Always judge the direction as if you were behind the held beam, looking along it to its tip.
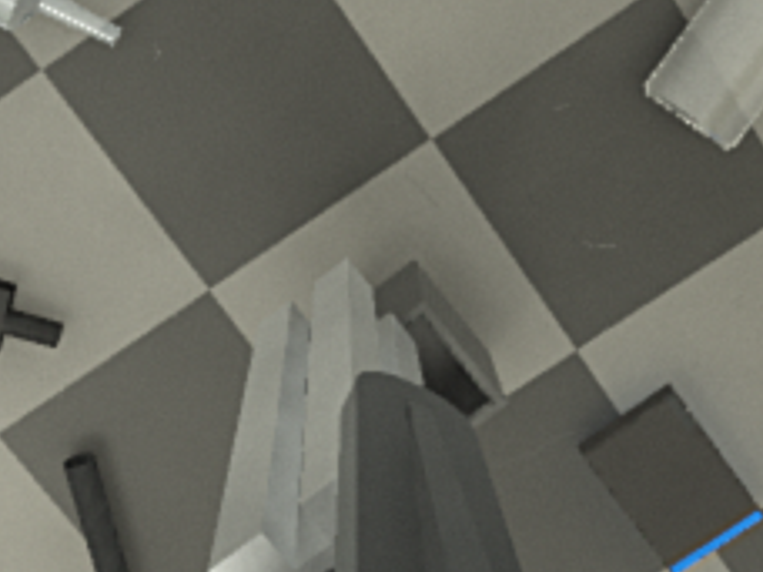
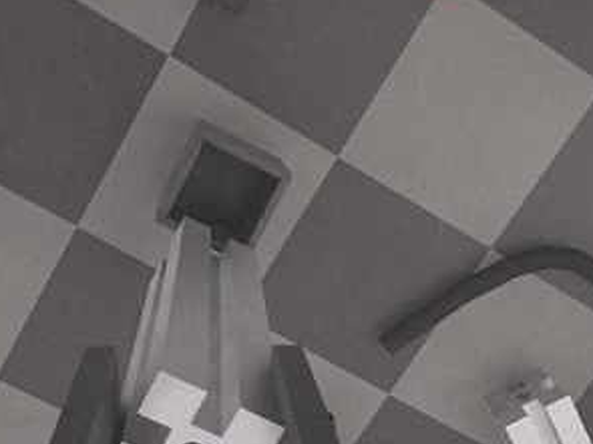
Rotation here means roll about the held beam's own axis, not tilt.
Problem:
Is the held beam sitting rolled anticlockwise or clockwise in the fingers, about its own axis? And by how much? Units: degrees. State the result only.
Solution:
27 deg clockwise
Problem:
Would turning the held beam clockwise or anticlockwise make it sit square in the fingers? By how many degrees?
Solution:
27 deg anticlockwise
